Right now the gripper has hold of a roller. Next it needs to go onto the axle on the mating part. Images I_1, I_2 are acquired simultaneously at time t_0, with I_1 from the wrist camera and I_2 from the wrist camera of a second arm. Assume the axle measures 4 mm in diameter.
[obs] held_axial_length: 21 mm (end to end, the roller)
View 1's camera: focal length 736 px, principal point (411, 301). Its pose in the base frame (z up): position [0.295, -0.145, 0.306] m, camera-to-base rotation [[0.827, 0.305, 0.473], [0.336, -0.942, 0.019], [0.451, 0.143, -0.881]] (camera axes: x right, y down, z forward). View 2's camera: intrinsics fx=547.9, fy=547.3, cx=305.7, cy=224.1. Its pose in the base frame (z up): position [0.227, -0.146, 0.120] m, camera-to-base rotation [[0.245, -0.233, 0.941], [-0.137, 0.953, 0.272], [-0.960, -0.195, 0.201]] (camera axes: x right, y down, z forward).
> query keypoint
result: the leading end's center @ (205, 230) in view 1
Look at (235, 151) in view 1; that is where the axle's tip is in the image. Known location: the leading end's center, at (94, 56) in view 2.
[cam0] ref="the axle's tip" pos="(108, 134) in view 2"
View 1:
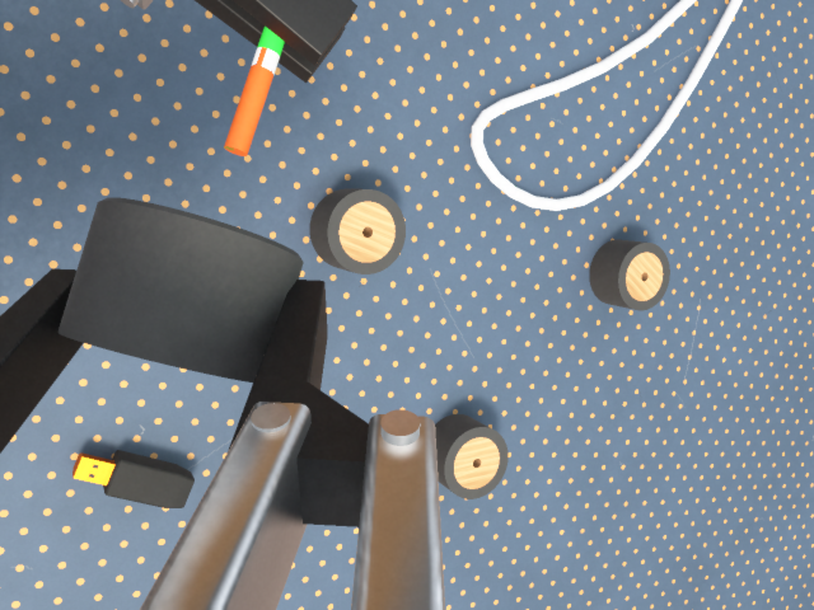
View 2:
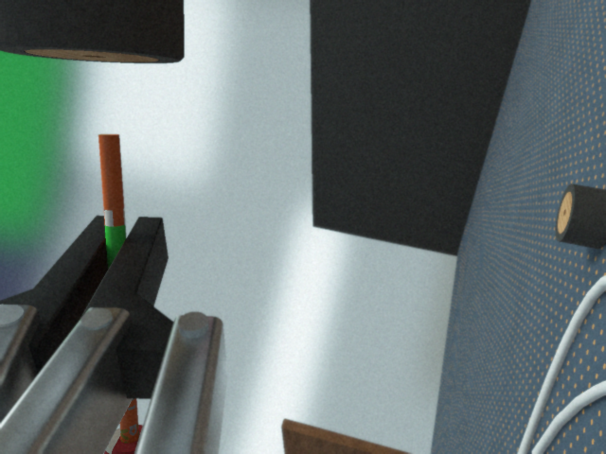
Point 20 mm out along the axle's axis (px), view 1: (197, 265)
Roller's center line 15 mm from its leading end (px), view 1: (179, 320)
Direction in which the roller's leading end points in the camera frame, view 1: [0.25, -0.96, 0.10]
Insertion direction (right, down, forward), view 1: [0.28, -0.95, 0.13]
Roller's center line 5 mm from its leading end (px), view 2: (93, 28)
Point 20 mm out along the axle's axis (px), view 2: (101, 24)
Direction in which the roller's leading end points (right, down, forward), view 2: [-0.04, 0.98, 0.21]
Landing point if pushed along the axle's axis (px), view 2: (100, 134)
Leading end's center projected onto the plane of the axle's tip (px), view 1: (233, 148)
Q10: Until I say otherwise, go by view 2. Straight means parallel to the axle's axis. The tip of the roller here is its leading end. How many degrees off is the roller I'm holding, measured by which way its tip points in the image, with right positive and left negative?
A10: -2°
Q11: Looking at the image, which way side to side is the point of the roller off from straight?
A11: Left
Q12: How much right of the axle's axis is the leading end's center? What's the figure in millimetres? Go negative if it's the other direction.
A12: -1.6
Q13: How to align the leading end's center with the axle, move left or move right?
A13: Right
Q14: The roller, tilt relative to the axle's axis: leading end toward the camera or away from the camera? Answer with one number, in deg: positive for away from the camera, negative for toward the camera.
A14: -2
